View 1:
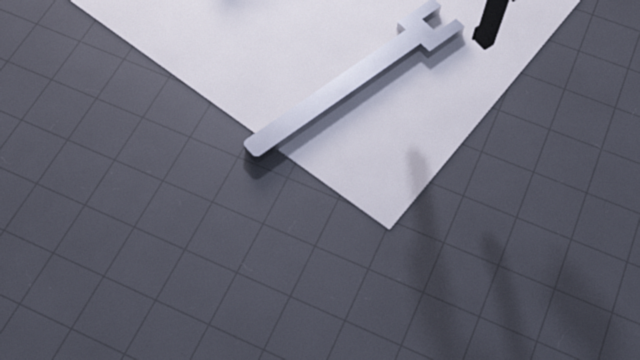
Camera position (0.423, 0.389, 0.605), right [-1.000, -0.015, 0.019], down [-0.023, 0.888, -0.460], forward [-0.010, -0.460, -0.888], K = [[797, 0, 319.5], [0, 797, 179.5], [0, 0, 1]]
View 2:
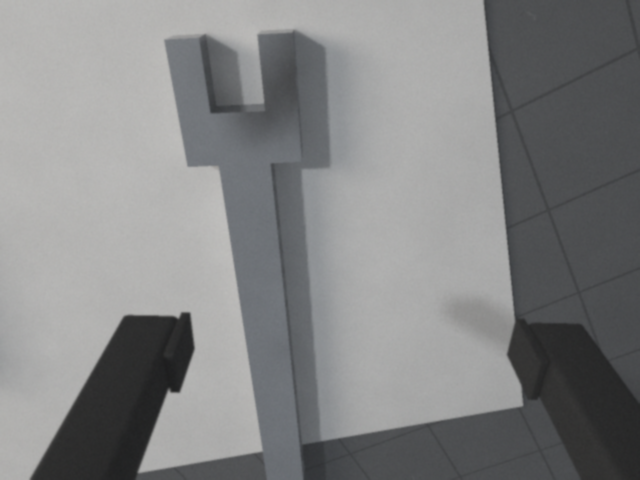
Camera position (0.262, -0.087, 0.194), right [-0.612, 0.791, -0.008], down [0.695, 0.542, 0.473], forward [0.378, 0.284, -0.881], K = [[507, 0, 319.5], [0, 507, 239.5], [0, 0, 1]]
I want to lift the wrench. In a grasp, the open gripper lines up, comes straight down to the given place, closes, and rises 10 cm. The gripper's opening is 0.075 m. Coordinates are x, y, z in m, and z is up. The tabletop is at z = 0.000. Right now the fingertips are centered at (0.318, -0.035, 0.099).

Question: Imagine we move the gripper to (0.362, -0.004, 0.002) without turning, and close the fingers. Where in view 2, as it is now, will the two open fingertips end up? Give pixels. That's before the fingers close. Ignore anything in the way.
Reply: (250, 289) and (415, 292)

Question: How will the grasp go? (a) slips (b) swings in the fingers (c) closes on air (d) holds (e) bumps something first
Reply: e

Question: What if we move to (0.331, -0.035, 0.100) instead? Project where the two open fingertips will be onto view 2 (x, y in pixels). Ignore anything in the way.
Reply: (166, 364) and (472, 370)

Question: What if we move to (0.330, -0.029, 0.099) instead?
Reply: (188, 370) and (490, 376)

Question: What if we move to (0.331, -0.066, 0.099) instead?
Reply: (45, 298) and (373, 304)
